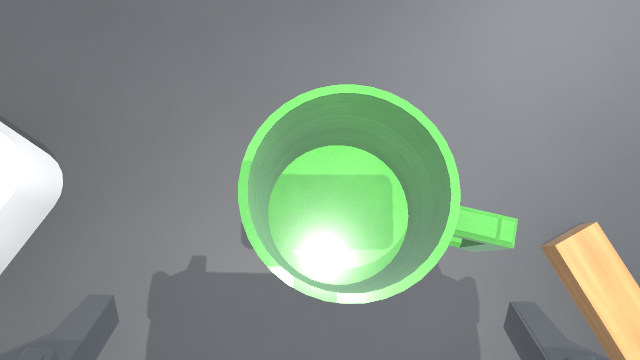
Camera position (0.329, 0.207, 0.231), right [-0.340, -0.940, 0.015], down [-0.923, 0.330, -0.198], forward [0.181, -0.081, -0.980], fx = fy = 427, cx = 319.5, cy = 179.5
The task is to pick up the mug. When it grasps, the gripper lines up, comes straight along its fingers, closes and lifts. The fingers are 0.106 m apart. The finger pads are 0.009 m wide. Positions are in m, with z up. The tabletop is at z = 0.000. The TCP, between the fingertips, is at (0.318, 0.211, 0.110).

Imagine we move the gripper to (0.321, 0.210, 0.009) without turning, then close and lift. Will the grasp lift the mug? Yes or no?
No

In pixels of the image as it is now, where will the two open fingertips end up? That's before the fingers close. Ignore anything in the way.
(207, 281) and (417, 285)

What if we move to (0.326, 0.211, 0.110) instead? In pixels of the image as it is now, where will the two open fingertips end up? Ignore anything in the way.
(109, 279) and (493, 285)

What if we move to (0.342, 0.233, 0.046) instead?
(120, 256) and (370, 260)
